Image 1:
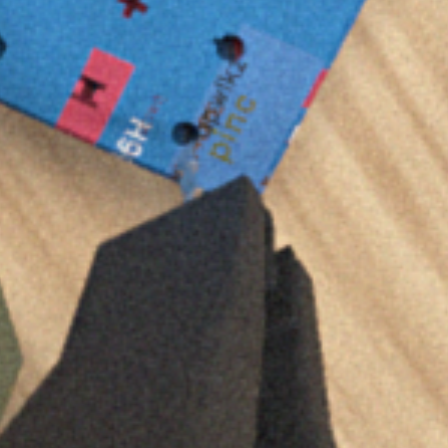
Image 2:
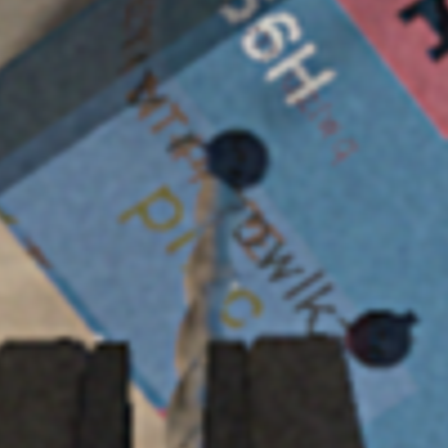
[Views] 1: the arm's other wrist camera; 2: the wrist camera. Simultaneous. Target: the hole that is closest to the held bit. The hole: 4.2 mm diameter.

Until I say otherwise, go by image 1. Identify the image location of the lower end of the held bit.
(188, 151)
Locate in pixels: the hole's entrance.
(185, 135)
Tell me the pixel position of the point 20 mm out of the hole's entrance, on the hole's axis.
(187, 186)
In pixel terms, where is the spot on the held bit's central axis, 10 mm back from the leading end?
(190, 179)
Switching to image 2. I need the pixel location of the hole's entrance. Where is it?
(236, 159)
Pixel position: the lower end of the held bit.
(223, 197)
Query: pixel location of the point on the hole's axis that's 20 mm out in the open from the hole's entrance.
(231, 312)
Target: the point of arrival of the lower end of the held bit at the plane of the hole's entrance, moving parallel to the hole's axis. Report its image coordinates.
(224, 160)
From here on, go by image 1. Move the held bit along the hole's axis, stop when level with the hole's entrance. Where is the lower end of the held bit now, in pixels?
(187, 138)
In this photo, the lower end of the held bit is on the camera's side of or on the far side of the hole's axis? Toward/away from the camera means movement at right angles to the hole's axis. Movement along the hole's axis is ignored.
far side
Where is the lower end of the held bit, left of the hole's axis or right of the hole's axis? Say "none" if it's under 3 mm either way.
none
